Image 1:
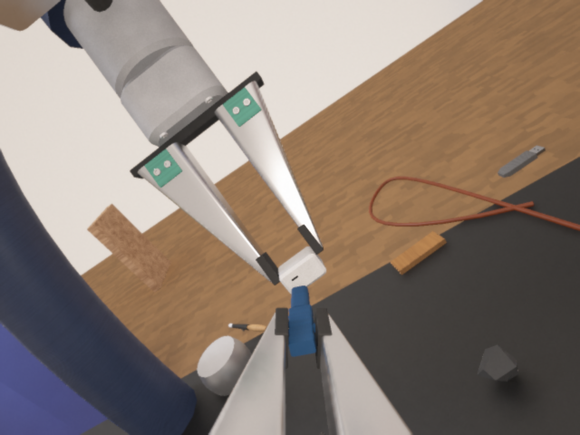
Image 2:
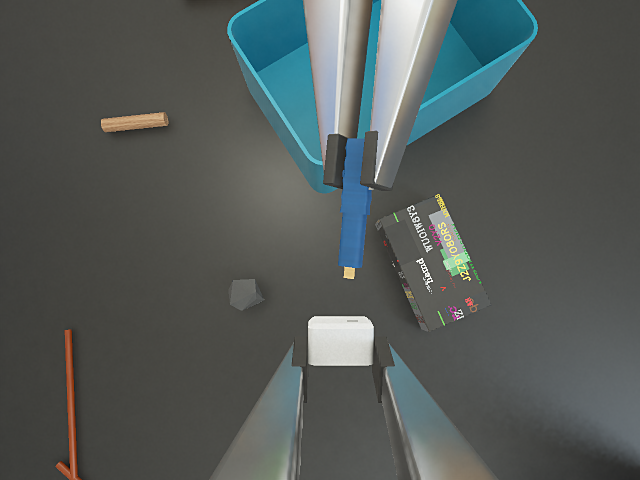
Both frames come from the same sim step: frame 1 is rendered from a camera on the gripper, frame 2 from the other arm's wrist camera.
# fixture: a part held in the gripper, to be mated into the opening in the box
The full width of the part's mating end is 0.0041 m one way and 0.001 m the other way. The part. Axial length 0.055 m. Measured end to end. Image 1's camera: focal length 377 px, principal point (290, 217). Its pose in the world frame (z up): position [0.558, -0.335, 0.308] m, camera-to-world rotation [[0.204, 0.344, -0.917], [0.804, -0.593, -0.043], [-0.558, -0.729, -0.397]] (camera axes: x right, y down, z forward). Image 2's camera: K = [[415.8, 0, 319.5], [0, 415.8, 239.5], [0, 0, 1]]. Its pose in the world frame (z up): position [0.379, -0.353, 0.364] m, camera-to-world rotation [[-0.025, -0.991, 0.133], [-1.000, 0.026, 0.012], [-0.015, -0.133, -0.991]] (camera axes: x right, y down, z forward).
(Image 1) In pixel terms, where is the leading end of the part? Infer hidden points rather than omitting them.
(300, 288)

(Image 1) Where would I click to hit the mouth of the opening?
(294, 278)

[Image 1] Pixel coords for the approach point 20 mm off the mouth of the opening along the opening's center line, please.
(298, 292)

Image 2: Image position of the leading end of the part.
(348, 278)

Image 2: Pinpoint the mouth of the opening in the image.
(352, 321)

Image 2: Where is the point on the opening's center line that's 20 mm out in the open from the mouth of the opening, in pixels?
(352, 271)

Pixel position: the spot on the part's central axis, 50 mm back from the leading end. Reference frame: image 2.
(360, 152)

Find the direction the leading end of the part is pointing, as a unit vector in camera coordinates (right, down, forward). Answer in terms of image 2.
[-0.09, 0.99, 0.07]

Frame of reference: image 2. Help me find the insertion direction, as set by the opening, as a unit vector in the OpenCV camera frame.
[0.00, 1.00, 0.04]

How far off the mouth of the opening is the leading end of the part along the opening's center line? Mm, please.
17.4 mm

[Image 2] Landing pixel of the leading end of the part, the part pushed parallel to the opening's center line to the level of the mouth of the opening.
(348, 321)

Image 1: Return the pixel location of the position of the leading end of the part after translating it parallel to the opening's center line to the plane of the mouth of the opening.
(296, 276)

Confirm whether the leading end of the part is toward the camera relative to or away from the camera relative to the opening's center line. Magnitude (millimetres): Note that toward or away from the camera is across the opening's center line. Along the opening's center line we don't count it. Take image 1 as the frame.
toward, 0.9 mm

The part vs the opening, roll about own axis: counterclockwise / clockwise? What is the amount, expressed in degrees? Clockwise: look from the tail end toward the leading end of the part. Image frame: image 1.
Hard to tell from this view: somewhere between 56° clockwise and 20° clockwise. I'd look again from closer, or from another side.

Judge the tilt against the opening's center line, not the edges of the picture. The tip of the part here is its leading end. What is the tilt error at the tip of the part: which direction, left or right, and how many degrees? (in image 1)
Right, 5°

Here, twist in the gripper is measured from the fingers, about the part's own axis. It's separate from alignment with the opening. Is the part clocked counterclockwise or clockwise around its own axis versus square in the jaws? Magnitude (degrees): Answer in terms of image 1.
Unclear from this view: somewhere between 4° clockwise and 32° counterclockwise. A closer look or another angle would help.

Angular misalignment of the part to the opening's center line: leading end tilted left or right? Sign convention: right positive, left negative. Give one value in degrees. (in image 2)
-5
